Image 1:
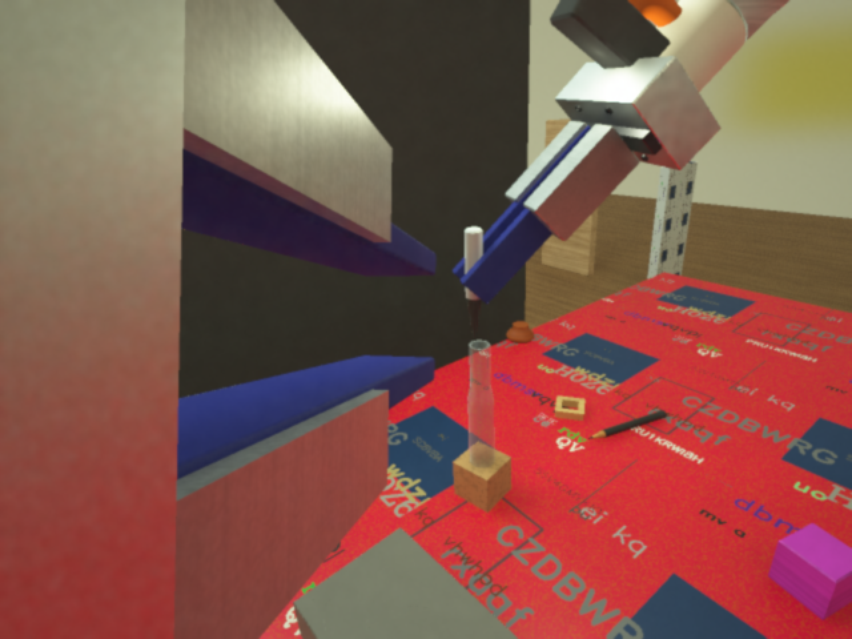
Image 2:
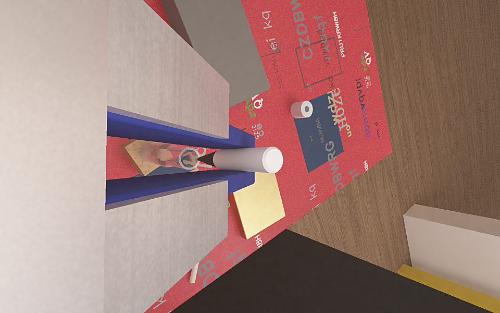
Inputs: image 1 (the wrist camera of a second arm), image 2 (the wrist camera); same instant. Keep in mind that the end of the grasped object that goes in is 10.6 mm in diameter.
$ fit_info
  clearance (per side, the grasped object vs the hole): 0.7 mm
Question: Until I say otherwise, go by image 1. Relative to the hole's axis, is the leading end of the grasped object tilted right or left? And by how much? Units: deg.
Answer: 1° left
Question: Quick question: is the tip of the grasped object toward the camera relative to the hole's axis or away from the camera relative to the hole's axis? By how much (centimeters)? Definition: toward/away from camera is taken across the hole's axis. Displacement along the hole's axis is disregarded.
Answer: 0.13 cm toward
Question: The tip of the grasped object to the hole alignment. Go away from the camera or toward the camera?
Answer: away
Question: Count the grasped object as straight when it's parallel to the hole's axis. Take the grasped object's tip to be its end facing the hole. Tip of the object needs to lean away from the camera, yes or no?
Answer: No
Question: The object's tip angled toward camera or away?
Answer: away
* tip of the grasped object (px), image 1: [474, 336]
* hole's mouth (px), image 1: [479, 344]
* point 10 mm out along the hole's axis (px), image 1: [479, 332]
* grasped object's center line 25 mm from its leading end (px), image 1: [474, 304]
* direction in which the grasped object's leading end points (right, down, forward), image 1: [0.05, 0.90, 0.43]
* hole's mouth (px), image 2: [189, 158]
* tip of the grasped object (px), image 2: [198, 159]
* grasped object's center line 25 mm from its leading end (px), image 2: [217, 159]
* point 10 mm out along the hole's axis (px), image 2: [195, 159]
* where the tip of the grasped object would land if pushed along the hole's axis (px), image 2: [194, 158]
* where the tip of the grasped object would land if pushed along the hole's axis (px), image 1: [474, 345]
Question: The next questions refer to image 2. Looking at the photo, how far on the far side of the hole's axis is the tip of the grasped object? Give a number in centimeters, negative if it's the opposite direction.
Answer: 0.35
